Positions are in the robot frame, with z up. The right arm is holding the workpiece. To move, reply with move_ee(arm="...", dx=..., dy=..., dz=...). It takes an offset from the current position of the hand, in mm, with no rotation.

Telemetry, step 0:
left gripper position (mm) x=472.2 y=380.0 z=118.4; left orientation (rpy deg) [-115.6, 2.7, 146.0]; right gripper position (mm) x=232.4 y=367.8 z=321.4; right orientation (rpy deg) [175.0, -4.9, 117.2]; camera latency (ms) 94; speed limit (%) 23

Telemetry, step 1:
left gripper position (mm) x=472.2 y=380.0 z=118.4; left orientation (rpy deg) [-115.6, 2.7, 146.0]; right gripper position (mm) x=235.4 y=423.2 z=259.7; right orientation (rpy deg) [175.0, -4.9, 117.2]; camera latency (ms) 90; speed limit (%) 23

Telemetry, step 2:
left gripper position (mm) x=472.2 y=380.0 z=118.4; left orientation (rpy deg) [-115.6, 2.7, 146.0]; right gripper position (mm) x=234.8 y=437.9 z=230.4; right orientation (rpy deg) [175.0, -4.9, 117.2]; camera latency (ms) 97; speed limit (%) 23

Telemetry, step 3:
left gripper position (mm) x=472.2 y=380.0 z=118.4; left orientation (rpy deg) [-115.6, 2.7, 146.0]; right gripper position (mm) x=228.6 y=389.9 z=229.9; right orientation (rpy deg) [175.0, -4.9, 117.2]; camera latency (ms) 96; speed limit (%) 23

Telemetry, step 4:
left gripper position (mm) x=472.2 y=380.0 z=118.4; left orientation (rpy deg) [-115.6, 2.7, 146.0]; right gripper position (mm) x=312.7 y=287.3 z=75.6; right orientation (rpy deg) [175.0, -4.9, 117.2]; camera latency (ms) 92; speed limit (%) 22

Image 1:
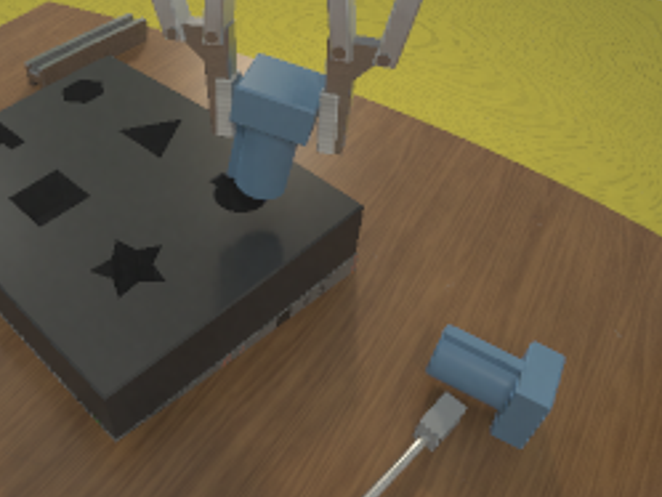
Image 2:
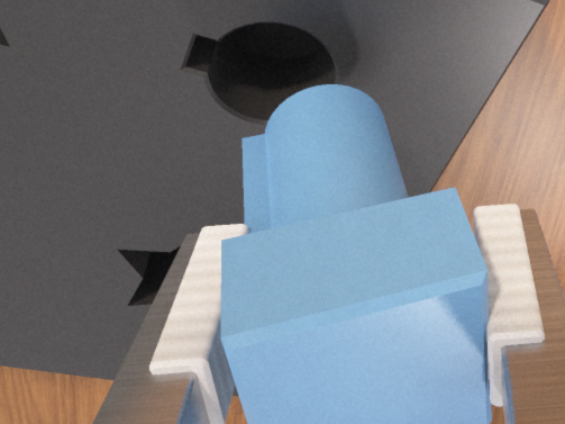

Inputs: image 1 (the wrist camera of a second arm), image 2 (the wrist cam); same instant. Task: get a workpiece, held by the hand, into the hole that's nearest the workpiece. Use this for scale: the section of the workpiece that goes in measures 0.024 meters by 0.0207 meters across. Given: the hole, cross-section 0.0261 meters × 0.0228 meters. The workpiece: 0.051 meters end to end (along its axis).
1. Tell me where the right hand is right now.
x=312.7 y=287.3 z=75.6

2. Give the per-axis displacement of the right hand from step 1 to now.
x=77.3 y=-135.9 z=-184.1

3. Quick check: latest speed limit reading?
22%
